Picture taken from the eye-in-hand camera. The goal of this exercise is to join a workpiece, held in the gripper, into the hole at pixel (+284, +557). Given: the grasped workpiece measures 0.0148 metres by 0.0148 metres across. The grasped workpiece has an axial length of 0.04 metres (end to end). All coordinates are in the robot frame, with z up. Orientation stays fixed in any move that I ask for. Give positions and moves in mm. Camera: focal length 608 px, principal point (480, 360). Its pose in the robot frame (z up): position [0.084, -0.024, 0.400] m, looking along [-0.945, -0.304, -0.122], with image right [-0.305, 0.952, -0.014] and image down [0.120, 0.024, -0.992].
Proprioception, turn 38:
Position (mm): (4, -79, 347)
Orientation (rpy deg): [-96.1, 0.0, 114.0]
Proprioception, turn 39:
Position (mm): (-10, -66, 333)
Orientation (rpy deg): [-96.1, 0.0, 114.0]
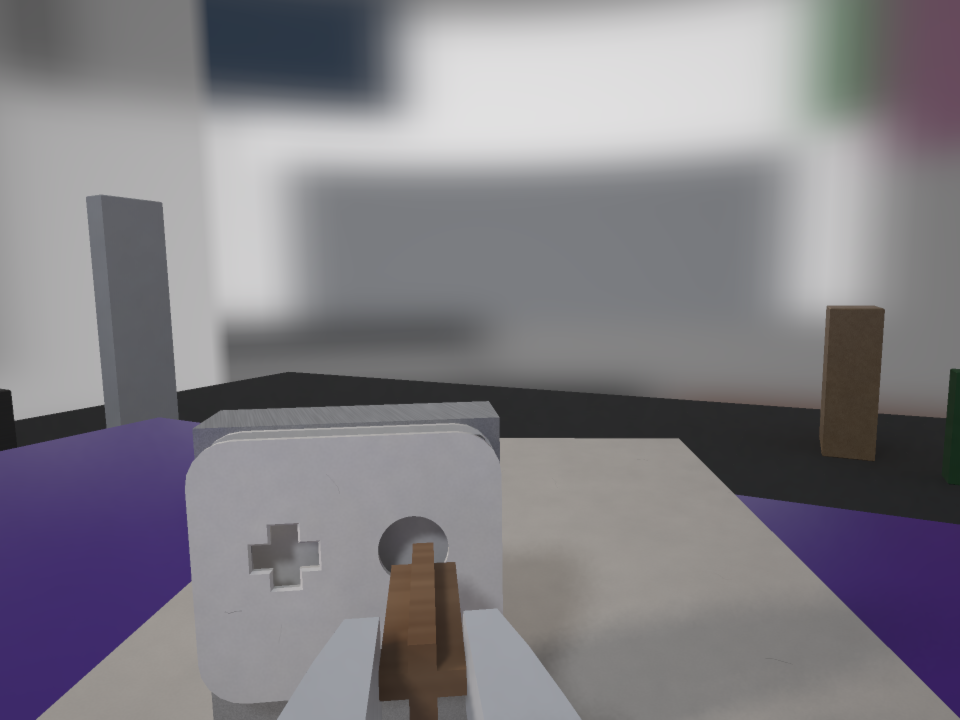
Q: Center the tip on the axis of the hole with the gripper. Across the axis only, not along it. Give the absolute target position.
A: (4, -98, 331)
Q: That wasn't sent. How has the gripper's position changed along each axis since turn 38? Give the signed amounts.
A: (-14, 13, -14)
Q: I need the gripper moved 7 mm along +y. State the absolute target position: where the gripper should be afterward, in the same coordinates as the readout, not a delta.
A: (-10, -59, 333)
